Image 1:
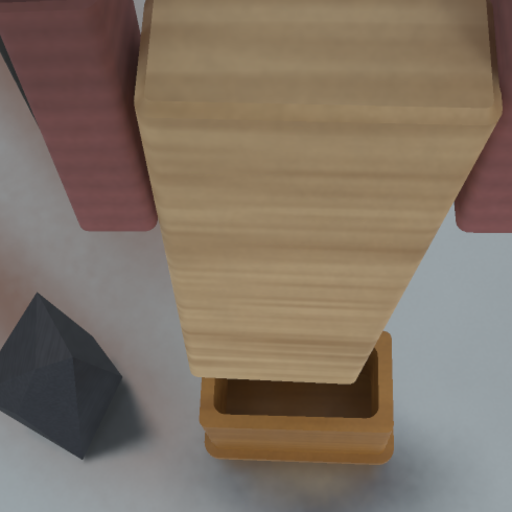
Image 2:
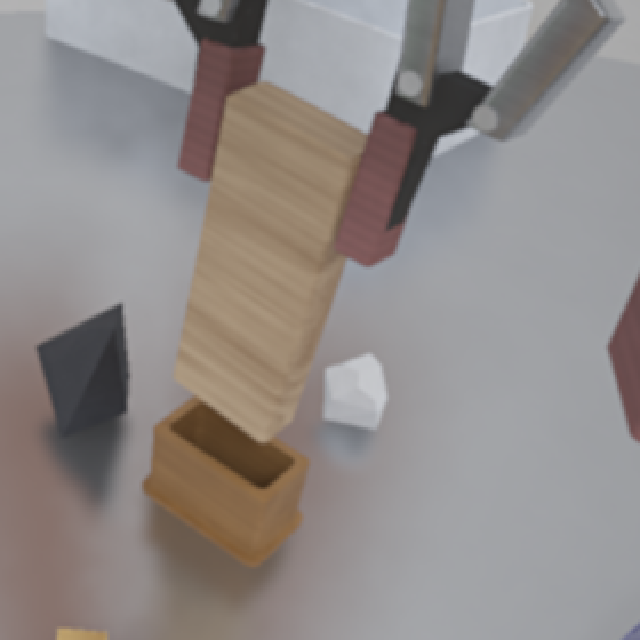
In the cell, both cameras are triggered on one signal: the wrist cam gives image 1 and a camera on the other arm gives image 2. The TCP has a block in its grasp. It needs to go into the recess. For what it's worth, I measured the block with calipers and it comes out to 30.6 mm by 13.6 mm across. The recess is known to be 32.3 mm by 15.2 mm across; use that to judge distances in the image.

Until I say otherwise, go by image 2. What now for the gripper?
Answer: Swing the block's tail end 5° to the left and 3° away from the viewer, pivoting on its bottom. Shift the block 2 mm to the right and 4 mm toward the viewer. Then push it straight in.
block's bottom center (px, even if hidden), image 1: (273, 347)
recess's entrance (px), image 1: (295, 378)
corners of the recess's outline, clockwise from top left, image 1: (216, 341), (377, 343), (379, 418), (212, 414)
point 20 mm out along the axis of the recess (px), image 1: (291, 346)
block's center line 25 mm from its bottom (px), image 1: (280, 298)
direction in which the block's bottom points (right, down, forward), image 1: [0.05, 0.34, 0.94]
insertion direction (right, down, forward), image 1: [0.15, 0.35, 0.93]
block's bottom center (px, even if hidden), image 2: (231, 399)
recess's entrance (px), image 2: (231, 443)
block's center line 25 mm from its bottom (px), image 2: (251, 327)
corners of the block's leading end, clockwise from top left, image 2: (175, 379), (203, 358), (289, 420), (261, 443)
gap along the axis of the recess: 12 mm
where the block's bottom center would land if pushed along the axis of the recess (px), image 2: (227, 431)
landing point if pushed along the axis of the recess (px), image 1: (276, 365)
